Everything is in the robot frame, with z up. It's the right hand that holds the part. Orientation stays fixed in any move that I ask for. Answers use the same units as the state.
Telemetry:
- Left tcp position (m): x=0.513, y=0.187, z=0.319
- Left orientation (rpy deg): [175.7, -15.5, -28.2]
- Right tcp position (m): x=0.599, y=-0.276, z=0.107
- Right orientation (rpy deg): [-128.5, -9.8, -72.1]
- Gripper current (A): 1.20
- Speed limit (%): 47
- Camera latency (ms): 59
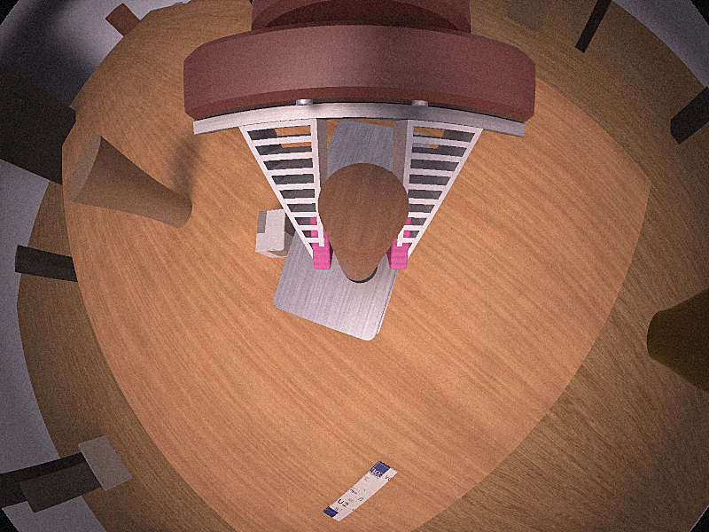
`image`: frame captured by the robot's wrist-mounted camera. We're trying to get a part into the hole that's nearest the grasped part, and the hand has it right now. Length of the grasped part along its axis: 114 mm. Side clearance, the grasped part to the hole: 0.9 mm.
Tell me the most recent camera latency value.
59 ms
